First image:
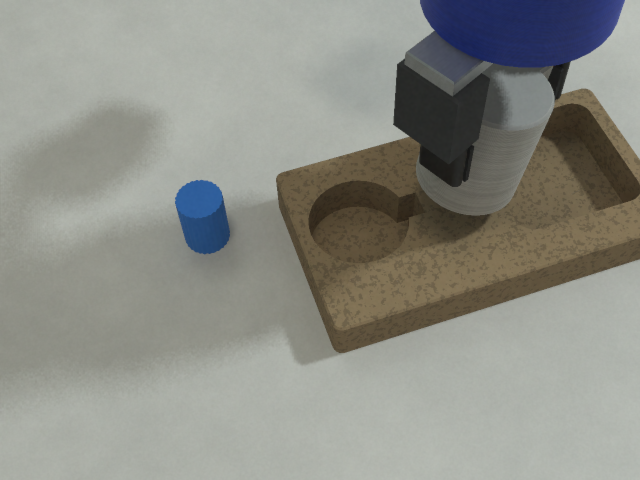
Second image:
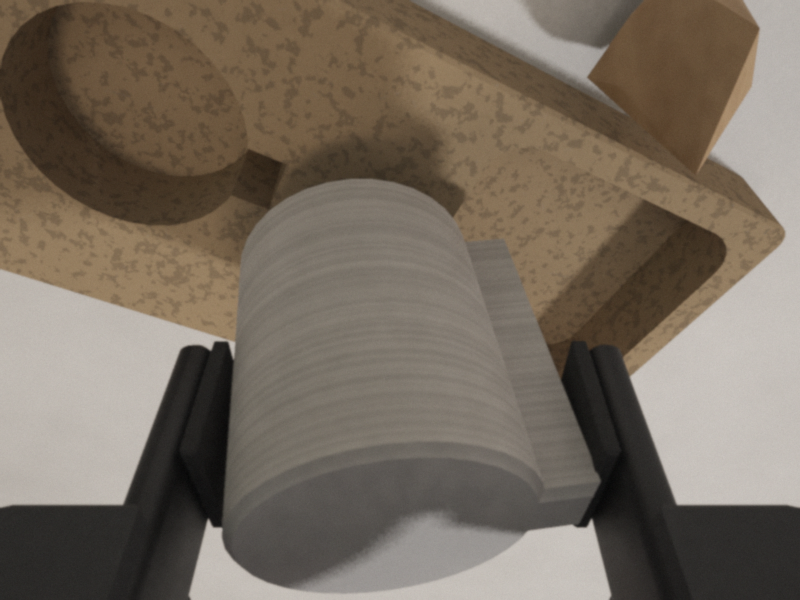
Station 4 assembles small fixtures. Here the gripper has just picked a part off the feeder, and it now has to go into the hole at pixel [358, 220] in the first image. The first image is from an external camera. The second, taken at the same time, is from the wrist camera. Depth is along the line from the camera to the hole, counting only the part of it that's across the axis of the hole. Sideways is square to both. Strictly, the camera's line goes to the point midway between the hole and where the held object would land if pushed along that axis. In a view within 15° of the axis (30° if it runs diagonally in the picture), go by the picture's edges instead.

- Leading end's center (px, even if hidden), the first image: (465, 177)
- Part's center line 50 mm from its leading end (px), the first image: (499, 86)
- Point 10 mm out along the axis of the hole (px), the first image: (358, 206)
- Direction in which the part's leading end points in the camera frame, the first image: [-0.12, 0.59, 0.80]
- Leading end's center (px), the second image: (355, 269)
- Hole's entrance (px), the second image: (128, 128)
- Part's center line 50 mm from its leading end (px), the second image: (389, 535)
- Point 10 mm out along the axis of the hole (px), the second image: (107, 156)
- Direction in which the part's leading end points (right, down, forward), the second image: [-0.14, -0.71, 0.69]
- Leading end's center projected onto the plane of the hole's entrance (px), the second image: (358, 230)
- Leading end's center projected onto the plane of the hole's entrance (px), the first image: (461, 195)

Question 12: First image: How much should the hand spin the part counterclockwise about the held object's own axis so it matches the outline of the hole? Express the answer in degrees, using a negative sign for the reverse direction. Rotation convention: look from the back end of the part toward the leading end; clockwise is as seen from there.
-26

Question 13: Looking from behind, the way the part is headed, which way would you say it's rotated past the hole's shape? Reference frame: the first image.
Counterclockwise.

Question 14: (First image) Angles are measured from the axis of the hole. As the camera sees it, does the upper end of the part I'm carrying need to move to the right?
No

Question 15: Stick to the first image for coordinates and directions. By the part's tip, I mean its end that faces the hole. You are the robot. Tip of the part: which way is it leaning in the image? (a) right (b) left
b

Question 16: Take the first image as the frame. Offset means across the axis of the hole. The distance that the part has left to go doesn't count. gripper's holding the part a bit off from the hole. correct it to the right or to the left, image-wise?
to the left

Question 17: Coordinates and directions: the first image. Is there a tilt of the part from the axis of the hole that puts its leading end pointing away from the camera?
No

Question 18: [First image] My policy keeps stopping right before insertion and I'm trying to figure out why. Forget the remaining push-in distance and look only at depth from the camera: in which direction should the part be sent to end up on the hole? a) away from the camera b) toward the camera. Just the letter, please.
b

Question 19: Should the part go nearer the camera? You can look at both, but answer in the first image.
Yes
